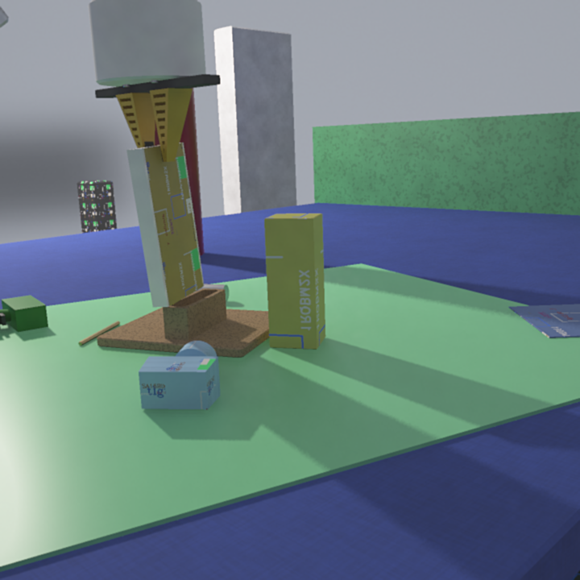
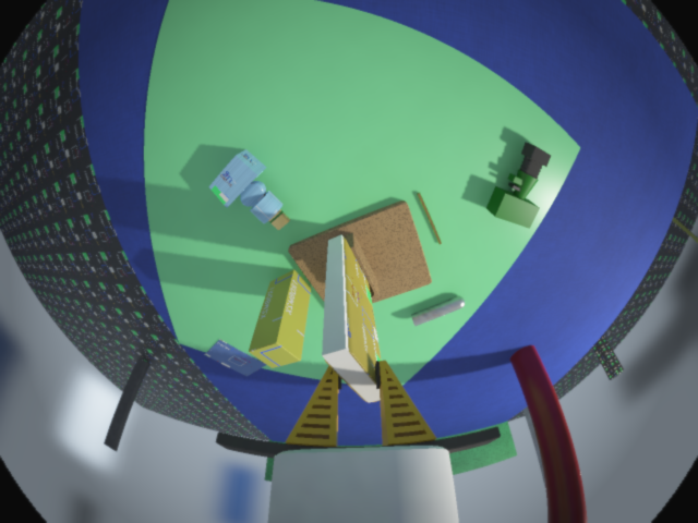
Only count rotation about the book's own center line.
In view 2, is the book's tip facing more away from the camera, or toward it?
Away

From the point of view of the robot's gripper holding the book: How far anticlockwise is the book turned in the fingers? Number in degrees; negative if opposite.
25
